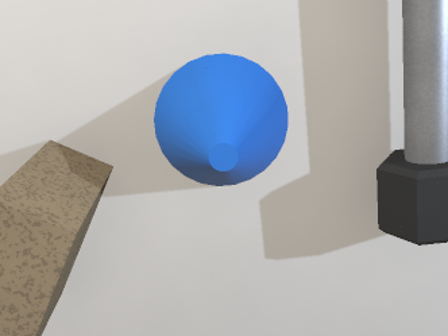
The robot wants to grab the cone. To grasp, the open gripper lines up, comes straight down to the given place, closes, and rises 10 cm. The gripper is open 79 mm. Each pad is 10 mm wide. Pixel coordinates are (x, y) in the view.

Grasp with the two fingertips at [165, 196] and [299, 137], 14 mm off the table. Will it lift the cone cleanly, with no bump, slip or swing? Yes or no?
No
